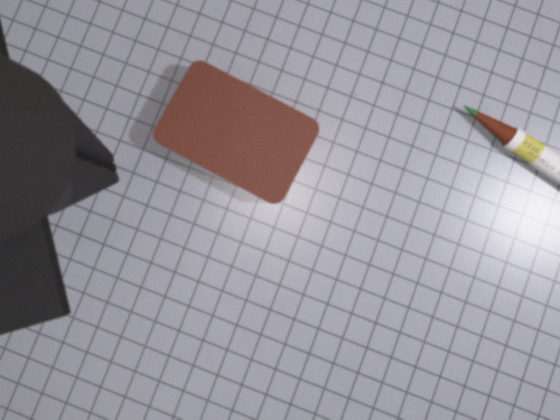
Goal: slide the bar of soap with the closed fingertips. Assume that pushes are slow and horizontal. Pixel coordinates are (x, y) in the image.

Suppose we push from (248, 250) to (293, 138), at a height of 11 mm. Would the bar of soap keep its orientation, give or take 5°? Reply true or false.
false
